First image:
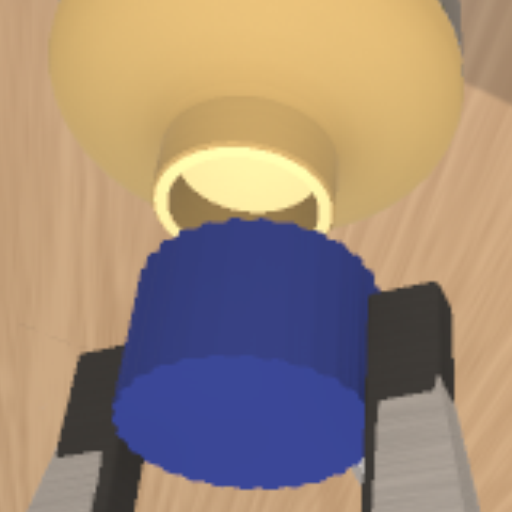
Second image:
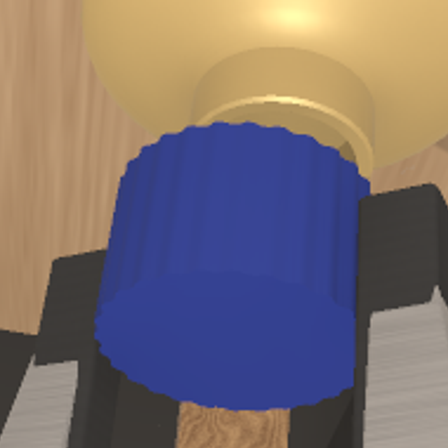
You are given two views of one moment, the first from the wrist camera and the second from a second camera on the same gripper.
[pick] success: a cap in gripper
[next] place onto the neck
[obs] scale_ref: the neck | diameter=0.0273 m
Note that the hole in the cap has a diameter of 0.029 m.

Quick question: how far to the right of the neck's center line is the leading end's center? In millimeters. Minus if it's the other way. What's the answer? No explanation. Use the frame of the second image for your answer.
-4
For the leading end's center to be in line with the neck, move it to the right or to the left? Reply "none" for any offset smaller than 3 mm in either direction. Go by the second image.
Right
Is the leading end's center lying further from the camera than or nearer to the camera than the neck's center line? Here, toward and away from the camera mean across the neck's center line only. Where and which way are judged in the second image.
Nearer
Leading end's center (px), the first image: (261, 297)
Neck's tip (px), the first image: (243, 209)
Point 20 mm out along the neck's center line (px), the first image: (228, 319)
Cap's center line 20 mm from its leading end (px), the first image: (247, 417)
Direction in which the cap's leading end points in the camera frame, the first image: [0.00, -0.76, 0.64]
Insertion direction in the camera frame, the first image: [0.00, -0.77, 0.64]
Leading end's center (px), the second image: (247, 206)
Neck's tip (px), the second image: (279, 162)
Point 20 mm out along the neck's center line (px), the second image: (269, 279)
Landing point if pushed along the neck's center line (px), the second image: (254, 138)
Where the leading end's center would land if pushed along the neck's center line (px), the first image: (268, 233)
